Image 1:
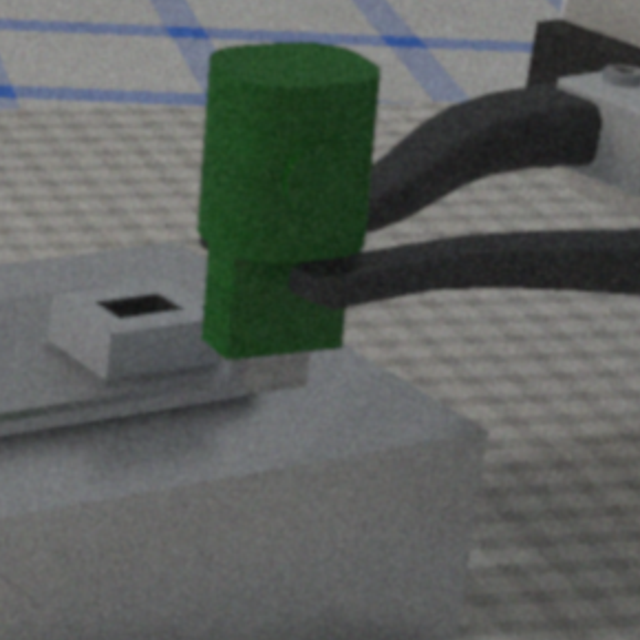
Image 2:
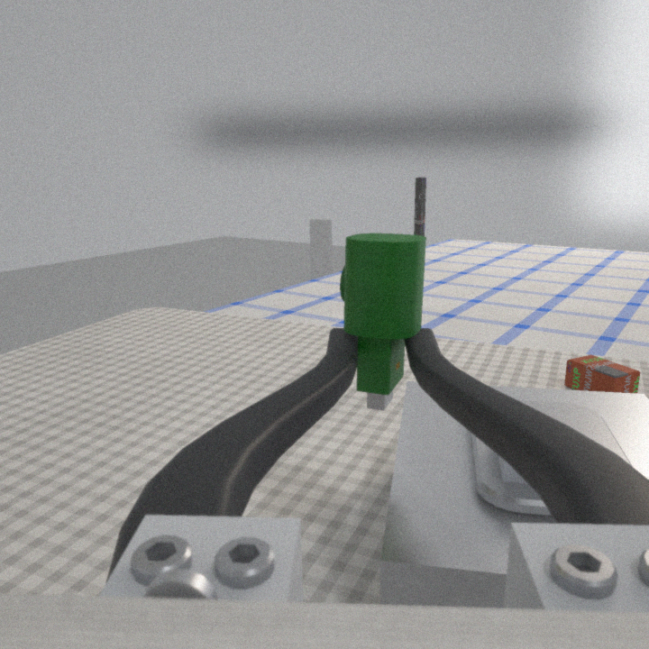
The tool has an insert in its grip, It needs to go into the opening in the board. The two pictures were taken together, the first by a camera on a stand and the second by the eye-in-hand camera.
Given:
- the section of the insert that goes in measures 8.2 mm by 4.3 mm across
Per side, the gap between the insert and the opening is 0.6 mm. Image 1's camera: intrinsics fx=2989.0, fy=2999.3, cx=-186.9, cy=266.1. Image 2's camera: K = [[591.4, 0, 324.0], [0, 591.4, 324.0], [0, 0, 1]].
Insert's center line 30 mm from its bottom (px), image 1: [287, 146]
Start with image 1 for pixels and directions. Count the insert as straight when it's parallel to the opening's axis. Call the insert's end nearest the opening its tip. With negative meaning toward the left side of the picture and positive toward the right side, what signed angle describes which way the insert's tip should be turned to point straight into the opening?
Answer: -2.3°
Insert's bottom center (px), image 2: [380, 403]
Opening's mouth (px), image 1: [139, 305]
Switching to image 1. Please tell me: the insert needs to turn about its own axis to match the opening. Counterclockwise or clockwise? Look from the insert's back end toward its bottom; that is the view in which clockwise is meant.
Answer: Counterclockwise
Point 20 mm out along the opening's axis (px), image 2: [541, 353]
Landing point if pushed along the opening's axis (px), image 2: [379, 418]
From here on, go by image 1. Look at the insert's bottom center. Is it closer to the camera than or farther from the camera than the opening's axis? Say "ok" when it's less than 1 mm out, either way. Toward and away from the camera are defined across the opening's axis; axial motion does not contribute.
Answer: Closer
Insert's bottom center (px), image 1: [268, 384]
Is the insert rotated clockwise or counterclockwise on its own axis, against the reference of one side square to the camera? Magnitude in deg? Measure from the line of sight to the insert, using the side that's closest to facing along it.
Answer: Counterclockwise, 27.4°
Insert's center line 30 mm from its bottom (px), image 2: [384, 281]
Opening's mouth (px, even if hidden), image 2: [533, 438]
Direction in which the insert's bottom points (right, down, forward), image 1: [-0.02, 0.93, 0.35]
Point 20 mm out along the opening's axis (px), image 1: [155, 160]
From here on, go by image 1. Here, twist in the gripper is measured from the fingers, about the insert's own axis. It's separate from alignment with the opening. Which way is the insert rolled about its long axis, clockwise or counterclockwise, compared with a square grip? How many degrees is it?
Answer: Clockwise, 17.0°
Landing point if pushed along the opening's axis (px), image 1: [264, 413]
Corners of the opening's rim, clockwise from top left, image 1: [98, 302], [157, 294], [180, 308], [120, 317]
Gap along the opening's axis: 3.9 mm
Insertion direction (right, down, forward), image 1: [-0.06, 0.93, 0.36]
